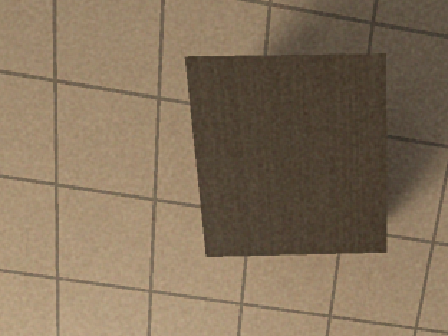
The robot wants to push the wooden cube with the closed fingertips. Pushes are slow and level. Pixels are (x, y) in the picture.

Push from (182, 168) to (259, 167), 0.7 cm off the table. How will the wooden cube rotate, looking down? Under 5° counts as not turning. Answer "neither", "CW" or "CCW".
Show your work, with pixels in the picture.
In the picture, it goes mostly right.
The center of mass is at (300, 164). Projected to the push's height, it's at (305, 166).
The push's line passes through the center of mass.
Pushing right, through the center of mass, slides it with almost no turn.
Answer: neither
